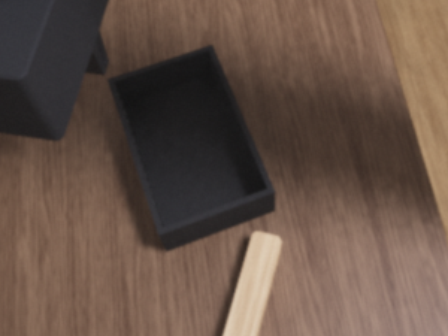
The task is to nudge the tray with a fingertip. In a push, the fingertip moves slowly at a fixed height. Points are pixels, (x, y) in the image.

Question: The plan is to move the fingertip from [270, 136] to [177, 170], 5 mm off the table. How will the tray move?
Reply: It slides, and turns clockwise by about 30° (seen from above).

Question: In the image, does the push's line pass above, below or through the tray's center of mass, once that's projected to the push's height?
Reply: Below it

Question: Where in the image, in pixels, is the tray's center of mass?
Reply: [191, 147]

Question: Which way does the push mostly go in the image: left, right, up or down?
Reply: left
